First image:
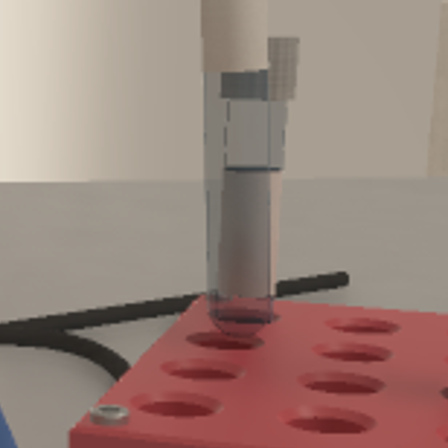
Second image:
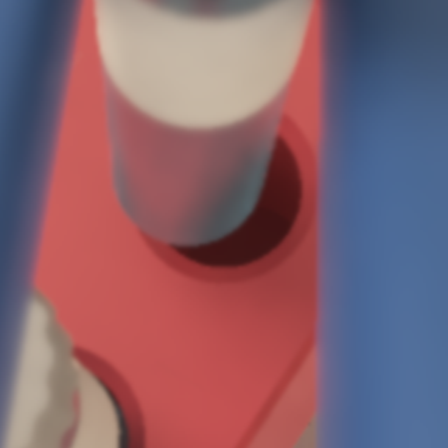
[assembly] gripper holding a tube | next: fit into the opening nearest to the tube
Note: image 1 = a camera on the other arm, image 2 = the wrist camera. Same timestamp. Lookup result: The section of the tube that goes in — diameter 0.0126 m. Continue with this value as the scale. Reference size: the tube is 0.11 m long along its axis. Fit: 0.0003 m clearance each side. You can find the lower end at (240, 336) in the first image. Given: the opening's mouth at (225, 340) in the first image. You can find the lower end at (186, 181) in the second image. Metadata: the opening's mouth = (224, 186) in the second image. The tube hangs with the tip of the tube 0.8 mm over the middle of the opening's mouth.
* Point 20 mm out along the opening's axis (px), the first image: (230, 244)
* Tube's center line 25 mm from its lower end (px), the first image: (238, 217)
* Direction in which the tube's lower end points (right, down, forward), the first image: [0.07, 0.97, 0.25]
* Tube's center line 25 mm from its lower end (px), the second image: (192, 121)
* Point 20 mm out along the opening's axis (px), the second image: (211, 140)
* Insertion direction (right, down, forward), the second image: [0.00, 0.36, 0.93]
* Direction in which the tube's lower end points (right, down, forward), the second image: [-0.08, 0.35, 0.93]
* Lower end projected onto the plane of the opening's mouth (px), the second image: (187, 182)
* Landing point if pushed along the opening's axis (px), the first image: (240, 340)
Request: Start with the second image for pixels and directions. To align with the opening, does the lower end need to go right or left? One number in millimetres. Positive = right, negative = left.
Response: 3.2
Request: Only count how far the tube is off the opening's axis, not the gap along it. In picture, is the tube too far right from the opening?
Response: No
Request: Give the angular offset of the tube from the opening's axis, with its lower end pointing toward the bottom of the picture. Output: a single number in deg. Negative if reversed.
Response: 0
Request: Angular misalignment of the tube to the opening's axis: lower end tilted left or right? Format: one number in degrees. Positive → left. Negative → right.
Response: 5
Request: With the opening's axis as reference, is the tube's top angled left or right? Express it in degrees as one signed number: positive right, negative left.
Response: 5
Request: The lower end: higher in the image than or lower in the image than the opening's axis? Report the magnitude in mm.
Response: 0.3 mm higher
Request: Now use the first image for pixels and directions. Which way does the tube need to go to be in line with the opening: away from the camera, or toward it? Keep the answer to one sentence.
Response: It needs to go toward the camera.
